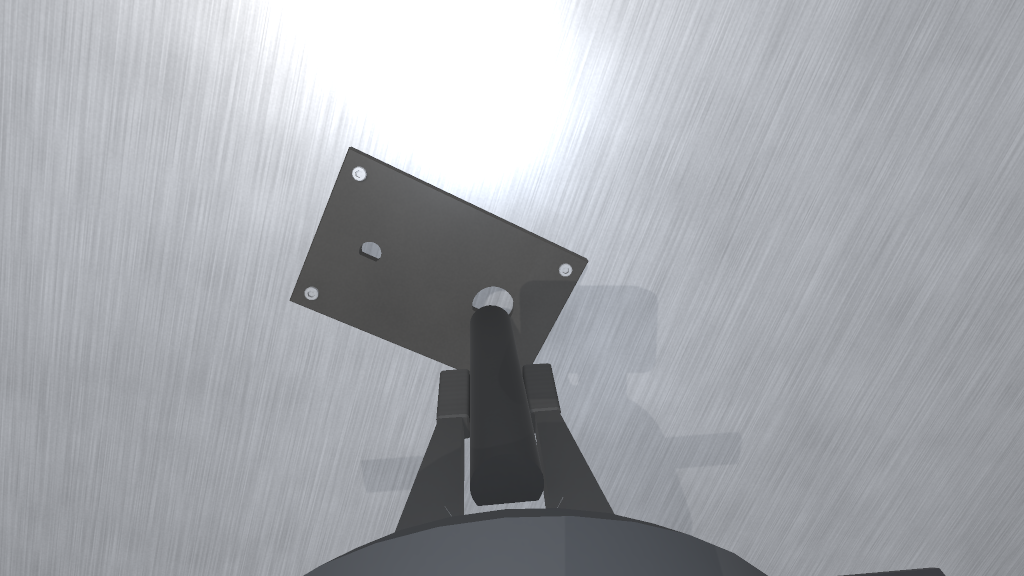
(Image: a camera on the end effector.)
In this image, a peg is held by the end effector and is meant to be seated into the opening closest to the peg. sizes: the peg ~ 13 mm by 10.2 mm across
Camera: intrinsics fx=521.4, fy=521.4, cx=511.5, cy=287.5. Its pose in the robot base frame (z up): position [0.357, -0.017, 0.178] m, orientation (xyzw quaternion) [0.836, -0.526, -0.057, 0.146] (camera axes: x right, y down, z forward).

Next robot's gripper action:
Roll the peg 28.9 degrees clockwise, as seen from its tail end. Move the peg 1.1 mm right and 4.6 mm closer to the camera. Then slide it straight in.

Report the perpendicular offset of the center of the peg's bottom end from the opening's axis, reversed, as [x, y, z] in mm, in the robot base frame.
[4.6, 1.2, 0.0]

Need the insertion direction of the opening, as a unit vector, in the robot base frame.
[0.00, 0.00, -1.00]

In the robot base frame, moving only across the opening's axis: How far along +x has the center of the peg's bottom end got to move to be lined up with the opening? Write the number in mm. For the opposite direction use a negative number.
4.6

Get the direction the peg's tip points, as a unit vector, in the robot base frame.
[-0.01, 0.02, -1.00]

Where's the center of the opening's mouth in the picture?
(493, 306)

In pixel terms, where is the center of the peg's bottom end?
(490, 324)

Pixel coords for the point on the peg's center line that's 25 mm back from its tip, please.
(494, 359)

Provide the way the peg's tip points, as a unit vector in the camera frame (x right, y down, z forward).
[-0.08, -0.30, 0.95]

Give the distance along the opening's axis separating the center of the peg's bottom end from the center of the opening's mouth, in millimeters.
3.8

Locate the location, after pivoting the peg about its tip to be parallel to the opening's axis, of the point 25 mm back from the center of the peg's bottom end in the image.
(492, 359)

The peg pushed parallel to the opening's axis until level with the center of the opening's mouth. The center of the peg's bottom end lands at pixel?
(490, 320)
